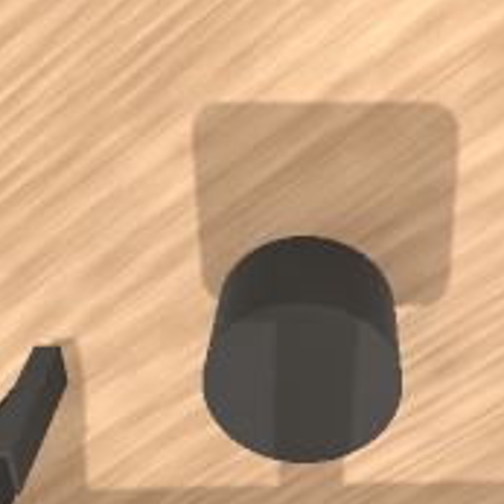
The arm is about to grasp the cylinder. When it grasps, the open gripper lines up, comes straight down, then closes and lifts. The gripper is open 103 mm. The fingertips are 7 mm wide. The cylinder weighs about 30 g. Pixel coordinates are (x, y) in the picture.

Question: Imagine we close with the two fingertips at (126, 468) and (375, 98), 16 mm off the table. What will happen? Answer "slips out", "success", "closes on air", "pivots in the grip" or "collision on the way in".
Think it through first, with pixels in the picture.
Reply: Way in: clear.
The fingers overlap it by 11 mm from their tips.
They meet a corner or a slope.
That's too steep for friction to hold.
Answer: slips out
